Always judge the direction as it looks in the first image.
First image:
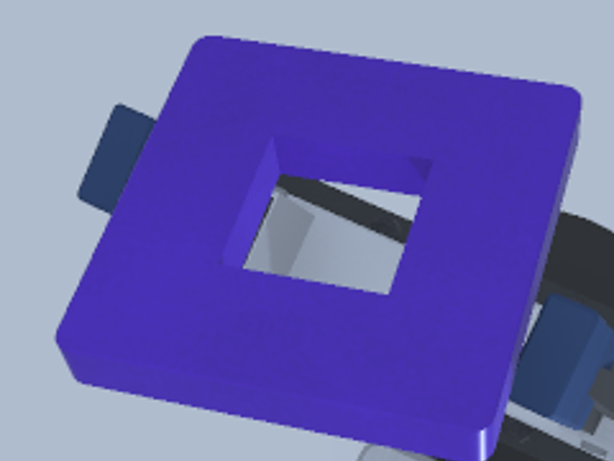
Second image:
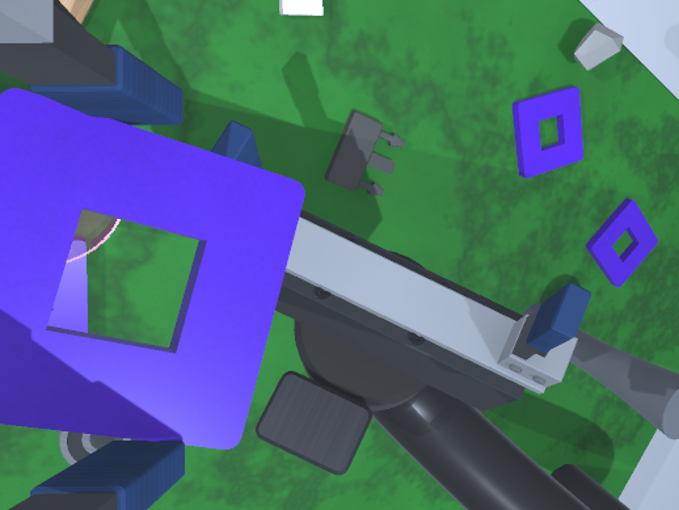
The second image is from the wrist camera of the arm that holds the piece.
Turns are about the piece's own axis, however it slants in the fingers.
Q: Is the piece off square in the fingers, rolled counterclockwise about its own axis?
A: yes
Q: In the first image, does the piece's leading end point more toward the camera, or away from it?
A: toward
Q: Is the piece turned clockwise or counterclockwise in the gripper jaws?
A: counterclockwise
